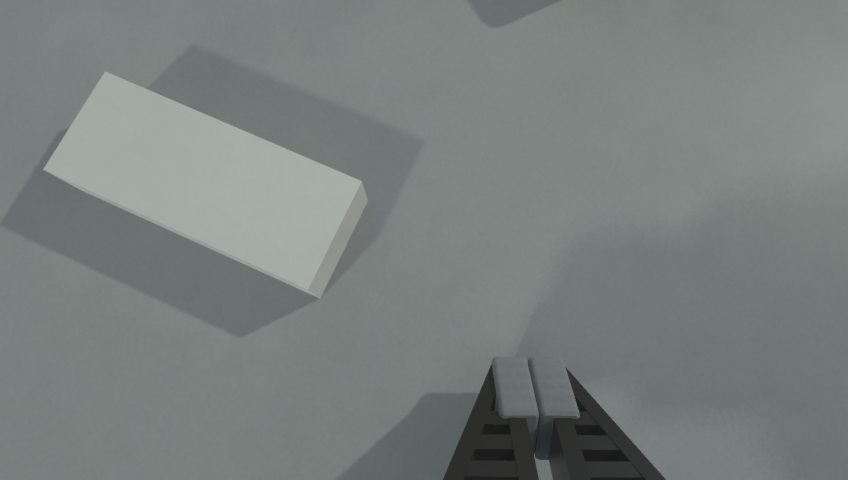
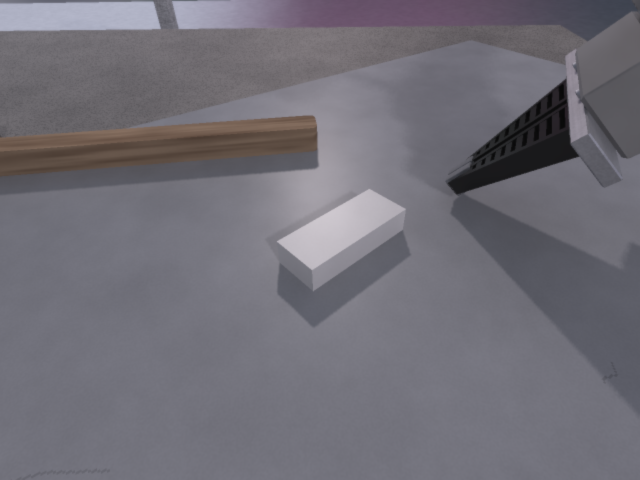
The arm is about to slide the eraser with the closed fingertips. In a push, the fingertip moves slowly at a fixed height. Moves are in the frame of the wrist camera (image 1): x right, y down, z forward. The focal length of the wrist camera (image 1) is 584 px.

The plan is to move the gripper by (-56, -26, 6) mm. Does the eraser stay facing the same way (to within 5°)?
No
